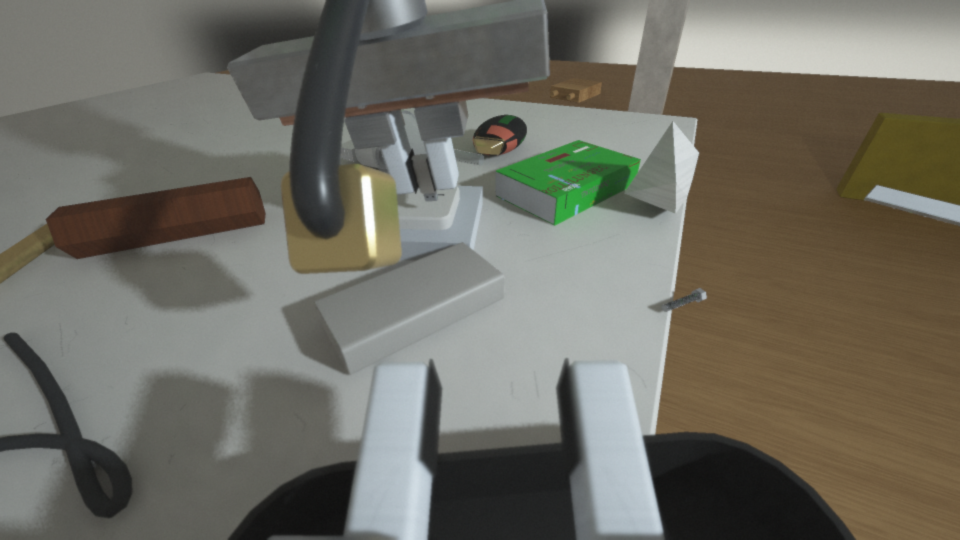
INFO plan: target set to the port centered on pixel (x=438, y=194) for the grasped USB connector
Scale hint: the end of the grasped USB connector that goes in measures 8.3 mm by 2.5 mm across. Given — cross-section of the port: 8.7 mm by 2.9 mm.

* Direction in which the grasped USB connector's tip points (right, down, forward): [0.13, 0.73, 0.67]
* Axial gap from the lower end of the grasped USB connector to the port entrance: 9.3 mm
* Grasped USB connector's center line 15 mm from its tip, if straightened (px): x=429, y=177
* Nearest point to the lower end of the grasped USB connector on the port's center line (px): x=436, y=182
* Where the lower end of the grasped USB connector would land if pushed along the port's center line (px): x=433, y=213

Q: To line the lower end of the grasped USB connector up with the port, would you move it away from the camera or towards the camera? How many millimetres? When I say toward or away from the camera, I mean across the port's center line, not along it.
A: 25.9 mm away

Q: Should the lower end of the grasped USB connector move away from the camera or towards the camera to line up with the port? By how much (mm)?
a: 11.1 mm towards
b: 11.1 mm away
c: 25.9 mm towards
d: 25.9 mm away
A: d

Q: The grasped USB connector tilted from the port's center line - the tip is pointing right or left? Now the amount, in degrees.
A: 7° right

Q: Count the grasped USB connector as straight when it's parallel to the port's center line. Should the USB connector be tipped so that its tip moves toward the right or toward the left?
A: Its tip should move toward the left.

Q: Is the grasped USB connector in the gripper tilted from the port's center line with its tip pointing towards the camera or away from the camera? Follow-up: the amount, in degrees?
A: 4° away

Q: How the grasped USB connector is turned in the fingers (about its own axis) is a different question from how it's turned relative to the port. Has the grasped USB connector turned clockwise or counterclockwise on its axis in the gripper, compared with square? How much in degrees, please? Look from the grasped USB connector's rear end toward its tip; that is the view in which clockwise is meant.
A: Hard to tell from this view: probably between 17° clockwise and 17° counterclockwise. I'd look again from closer, or from another side.

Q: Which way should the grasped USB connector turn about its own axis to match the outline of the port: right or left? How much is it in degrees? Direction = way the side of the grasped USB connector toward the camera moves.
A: Unclear from this view: somewhere between 30° left and 5° right. I'd look again from closer, or from another side.

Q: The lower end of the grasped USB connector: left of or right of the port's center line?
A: Left

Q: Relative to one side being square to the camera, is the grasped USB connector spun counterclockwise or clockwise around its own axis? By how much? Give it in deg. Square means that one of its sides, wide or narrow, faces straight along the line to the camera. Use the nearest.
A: Unclear from this view: somewhere between 38° clockwise and 3° clockwise. I'd look again from closer, or from another side.
